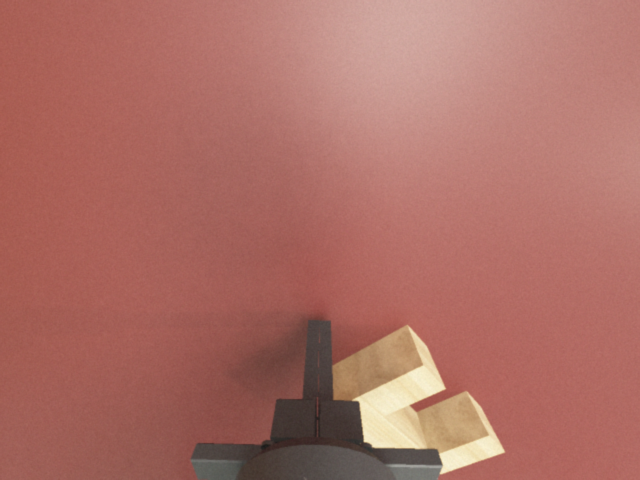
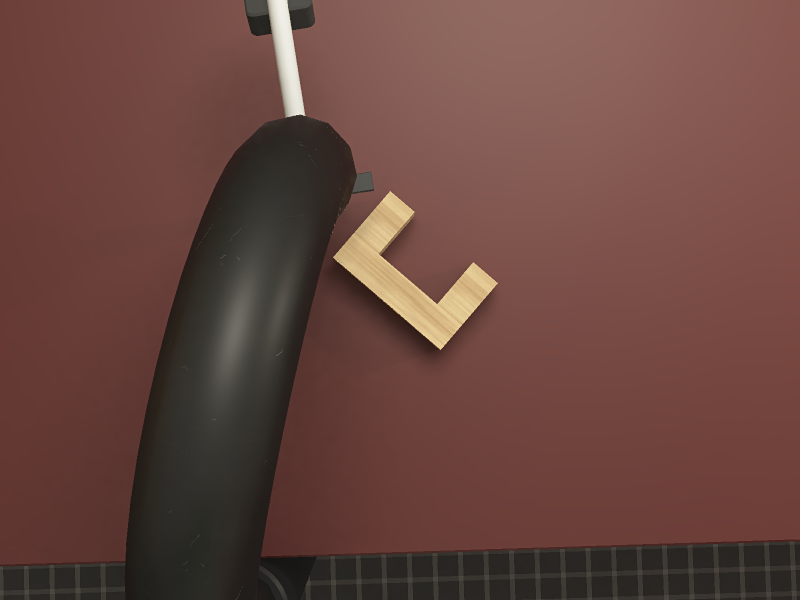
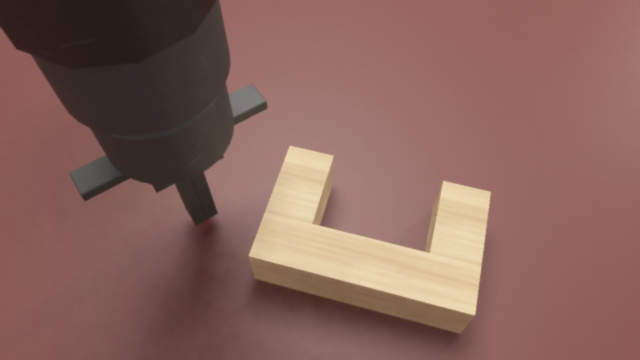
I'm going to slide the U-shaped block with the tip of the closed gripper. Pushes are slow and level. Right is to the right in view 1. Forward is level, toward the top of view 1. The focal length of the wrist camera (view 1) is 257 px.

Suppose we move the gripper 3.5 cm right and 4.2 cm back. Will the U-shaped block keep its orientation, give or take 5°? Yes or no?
Yes

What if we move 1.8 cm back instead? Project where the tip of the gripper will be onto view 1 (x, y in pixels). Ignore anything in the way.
(319, 345)

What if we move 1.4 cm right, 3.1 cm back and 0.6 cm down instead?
(339, 352)

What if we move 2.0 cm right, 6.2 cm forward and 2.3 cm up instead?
(361, 260)
